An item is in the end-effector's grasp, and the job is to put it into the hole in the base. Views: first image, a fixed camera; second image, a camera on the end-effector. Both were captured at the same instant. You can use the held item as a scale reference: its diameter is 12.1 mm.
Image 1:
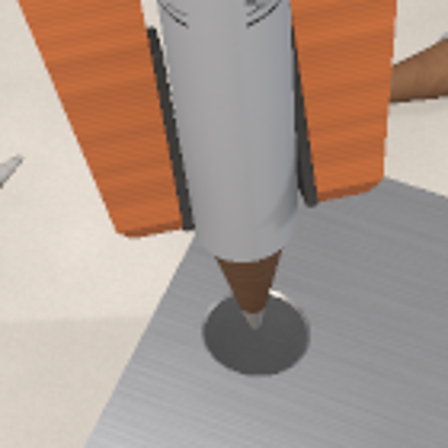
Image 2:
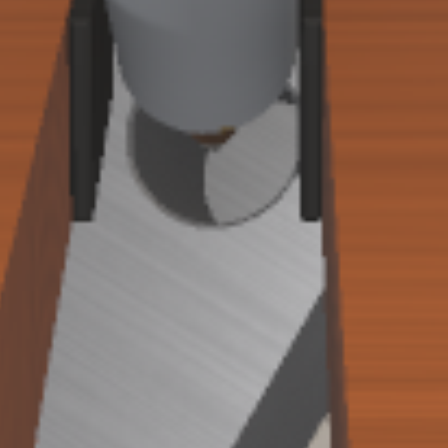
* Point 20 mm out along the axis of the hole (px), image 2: (165, 101)

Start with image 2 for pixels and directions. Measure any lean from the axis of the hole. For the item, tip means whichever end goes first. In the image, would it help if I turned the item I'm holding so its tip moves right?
Yes

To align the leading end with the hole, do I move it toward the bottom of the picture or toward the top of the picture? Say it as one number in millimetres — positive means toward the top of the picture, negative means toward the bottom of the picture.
0.7
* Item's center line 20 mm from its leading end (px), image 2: (209, 73)
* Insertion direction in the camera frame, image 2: [0.10, 0.29, 0.95]
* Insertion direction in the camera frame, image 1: [0.00, 0.54, 0.84]
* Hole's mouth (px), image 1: (256, 331)
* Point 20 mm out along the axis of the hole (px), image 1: (270, 231)
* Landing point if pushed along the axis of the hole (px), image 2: (215, 144)
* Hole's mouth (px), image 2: (215, 135)
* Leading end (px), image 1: (255, 325)
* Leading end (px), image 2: (214, 144)

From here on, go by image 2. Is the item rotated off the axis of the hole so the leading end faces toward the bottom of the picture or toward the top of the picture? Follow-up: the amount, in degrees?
8° down

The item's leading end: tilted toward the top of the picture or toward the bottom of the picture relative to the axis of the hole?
Down
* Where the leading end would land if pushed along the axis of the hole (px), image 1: (255, 326)
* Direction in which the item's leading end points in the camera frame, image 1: [0.13, 0.41, 0.90]
